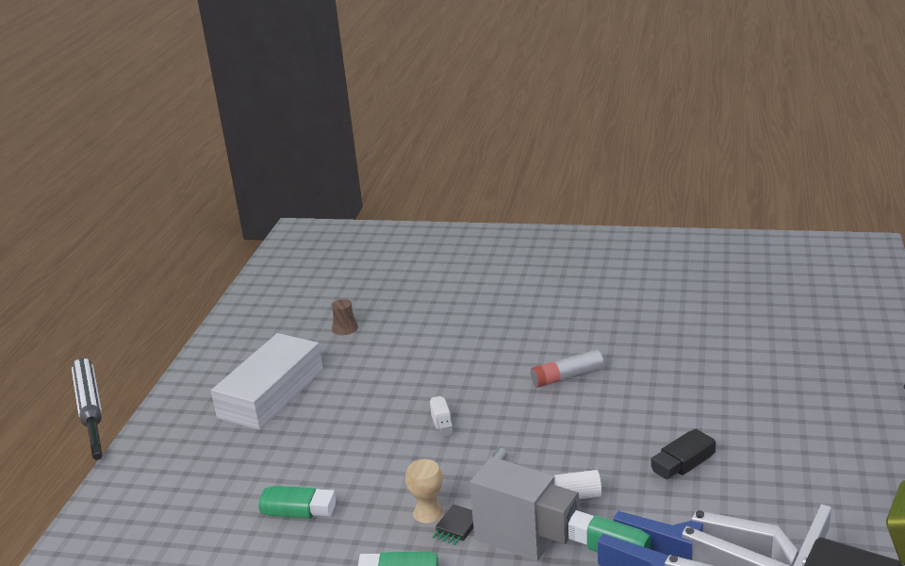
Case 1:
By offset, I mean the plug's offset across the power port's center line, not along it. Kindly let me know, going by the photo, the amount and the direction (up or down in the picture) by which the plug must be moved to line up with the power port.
Up, 3.8 mm
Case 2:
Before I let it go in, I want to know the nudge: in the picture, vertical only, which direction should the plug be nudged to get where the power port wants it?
Up
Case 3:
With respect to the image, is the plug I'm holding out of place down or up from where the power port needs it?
down
